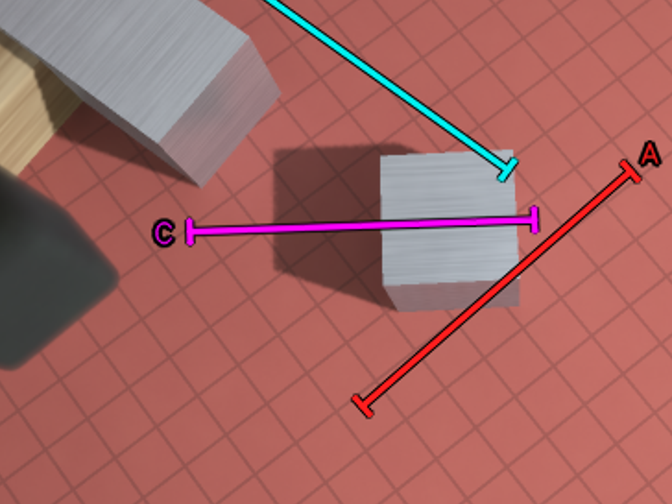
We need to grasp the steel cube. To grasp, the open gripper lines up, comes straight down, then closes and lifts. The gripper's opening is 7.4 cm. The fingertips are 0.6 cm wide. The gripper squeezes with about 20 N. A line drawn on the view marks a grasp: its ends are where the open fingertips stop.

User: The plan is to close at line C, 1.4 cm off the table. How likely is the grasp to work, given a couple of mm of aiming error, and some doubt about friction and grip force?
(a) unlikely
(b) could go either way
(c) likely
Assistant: c
